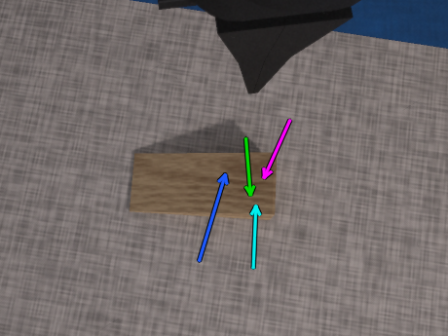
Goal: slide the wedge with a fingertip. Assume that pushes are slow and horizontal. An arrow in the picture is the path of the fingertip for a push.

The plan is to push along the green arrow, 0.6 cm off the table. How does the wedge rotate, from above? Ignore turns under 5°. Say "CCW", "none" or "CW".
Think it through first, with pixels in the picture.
The push goes from (245, 138) to (250, 194).
In the picture, it goes mostly down.
The center of mass is at (221, 185).
The push's line passes right of the center of mass.
Pushing down, right of the center of mass, turns it clockwise.
Answer: CW
